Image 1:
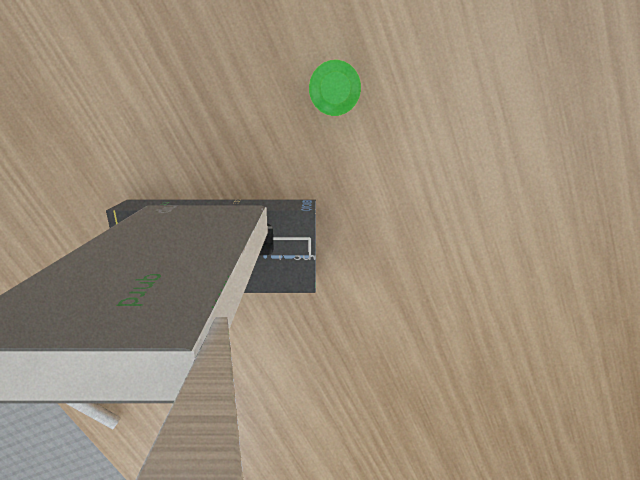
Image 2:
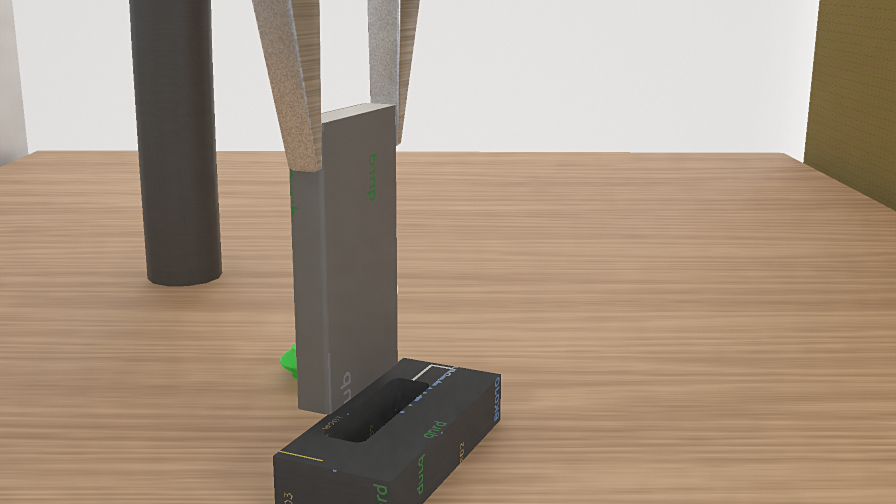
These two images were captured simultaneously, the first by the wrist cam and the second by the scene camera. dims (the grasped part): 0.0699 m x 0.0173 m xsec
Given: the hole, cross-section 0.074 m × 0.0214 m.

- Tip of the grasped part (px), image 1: [206, 220]
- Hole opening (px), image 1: [213, 239]
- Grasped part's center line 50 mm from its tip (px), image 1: [174, 253]
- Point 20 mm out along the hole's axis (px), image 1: [204, 251]
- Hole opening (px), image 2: [379, 407]
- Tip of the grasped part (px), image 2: [350, 384]
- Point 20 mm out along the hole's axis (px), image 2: [379, 368]
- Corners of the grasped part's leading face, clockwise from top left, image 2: [295, 408], [369, 357], [399, 362], [329, 415]
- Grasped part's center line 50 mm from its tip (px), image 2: [348, 283]
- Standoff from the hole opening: 9 mm
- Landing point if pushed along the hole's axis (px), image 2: [351, 402]
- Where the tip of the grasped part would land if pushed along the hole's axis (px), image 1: [211, 215]
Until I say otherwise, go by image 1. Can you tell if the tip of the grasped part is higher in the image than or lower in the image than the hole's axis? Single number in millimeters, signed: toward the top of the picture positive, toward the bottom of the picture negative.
+15
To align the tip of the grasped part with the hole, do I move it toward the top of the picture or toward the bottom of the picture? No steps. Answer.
Down
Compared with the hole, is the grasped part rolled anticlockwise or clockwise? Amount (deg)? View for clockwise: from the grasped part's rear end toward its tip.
0°
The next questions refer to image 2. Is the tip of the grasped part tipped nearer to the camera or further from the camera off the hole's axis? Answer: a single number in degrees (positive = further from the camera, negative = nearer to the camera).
0
